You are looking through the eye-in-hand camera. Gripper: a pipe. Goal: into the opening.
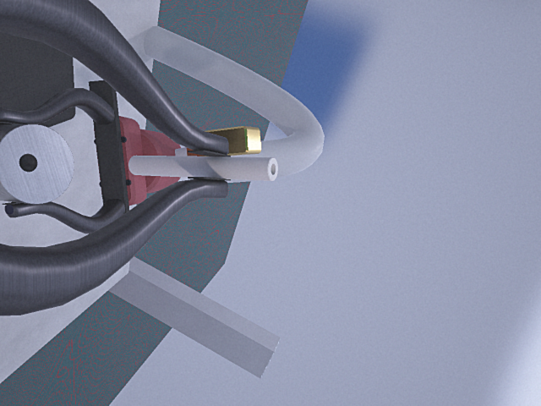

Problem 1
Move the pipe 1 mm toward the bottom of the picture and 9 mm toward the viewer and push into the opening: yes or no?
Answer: No. Swing the pipe's back end 2° away from the viewer, pivoting on its tip. Then make that move, and guide it straight in.
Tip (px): x=136, y=165
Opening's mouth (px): x=28, y=162
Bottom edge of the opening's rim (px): x=28, y=172
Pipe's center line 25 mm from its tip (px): x=180, y=166
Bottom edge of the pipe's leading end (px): x=136, y=175
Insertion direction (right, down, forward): [-0.92, -0.07, 0.39]
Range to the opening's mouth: 21.6 cm
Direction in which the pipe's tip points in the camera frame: [-0.90, -0.06, 0.42]
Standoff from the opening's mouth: 60 mm
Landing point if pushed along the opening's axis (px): x=46, y=162
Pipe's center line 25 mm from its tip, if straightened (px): x=181, y=166
